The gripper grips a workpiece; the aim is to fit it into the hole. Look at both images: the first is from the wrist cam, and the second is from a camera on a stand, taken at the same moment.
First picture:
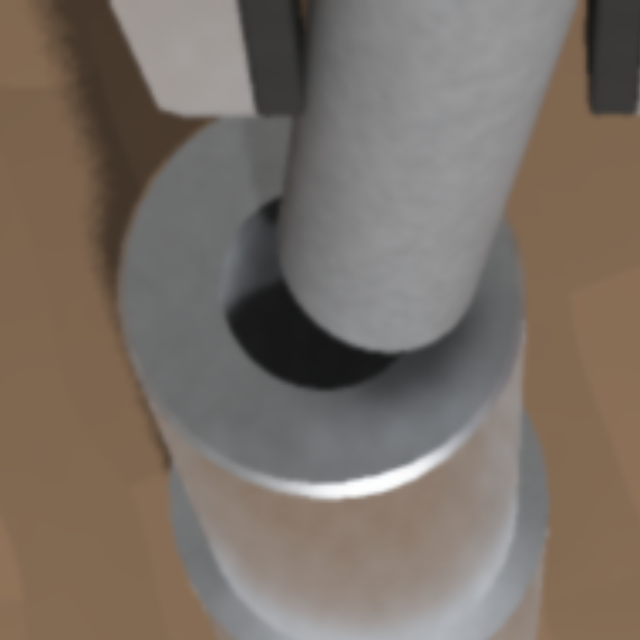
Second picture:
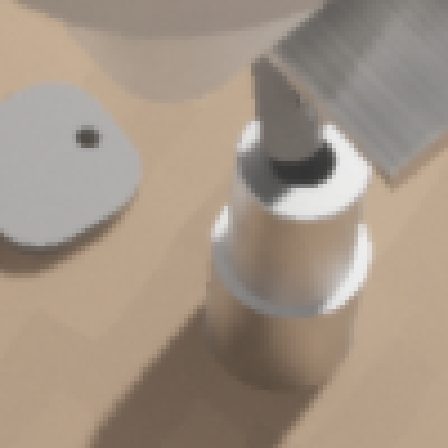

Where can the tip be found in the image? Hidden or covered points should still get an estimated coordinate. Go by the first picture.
(379, 250)
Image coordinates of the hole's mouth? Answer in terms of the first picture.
(322, 289)
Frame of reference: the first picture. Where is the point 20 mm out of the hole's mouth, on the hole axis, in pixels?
(273, 16)
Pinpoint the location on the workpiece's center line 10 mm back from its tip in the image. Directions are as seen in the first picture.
(410, 121)
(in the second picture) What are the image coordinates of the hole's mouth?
(303, 159)
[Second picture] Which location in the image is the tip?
(291, 135)
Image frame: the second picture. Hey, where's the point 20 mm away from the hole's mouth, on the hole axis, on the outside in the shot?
(315, 85)
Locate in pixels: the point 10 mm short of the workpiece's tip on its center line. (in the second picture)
(287, 91)
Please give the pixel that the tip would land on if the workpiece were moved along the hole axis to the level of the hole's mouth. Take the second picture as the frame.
(289, 146)
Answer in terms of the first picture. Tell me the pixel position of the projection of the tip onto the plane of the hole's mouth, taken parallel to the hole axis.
(383, 283)
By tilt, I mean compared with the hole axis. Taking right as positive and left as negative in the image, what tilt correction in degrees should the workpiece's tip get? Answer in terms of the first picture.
11°
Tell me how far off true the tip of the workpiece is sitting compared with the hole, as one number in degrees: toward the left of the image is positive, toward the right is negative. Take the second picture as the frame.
-8°
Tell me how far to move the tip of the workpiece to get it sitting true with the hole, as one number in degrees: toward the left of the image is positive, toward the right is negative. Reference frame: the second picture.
8°
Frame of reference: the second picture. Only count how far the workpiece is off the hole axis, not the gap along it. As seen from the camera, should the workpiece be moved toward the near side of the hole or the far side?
near
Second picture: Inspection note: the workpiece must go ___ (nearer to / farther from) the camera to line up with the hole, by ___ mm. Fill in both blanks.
Nearer to, 2 mm
